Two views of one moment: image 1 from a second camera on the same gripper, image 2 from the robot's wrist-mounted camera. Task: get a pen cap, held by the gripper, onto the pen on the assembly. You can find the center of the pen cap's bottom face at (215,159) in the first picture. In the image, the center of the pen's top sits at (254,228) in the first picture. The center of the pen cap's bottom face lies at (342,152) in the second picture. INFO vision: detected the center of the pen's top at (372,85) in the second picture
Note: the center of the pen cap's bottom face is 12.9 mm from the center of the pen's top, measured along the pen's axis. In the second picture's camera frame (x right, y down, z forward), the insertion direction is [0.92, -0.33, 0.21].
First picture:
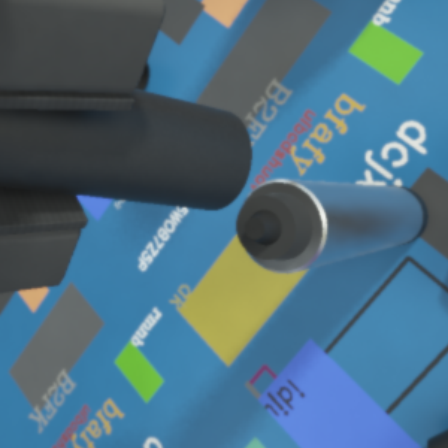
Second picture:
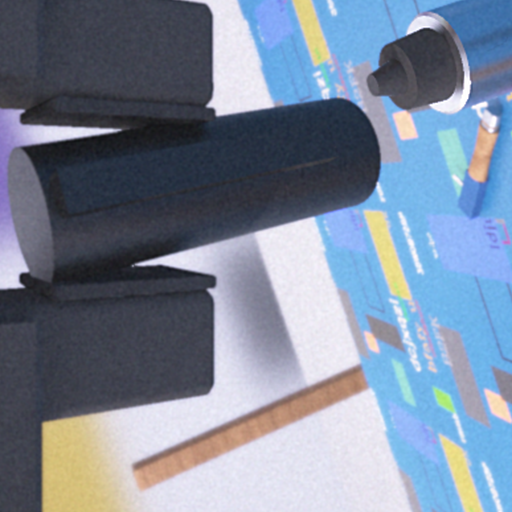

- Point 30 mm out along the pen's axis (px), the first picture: (171,236)
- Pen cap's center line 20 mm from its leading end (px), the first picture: (122,143)
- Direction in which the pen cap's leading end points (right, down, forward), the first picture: [0.80, 0.17, 0.57]
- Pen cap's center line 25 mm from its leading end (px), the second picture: (207,180)
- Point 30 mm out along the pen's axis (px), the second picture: (213,140)
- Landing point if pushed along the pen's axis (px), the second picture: (412,126)
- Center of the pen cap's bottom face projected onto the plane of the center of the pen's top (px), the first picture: (246,163)
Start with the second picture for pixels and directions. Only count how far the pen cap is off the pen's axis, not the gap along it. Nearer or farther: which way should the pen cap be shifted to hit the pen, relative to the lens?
Farther
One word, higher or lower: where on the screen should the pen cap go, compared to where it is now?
higher
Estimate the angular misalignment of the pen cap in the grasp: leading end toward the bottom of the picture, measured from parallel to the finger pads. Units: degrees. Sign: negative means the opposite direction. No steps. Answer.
-11
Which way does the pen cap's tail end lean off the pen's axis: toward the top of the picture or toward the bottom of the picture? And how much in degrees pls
7° up
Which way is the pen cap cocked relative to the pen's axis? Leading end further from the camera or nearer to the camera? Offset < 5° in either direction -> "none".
Further
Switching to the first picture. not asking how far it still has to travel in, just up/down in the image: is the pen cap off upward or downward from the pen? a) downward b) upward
b
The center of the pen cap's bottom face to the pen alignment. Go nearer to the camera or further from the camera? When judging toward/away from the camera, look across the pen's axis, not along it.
Nearer
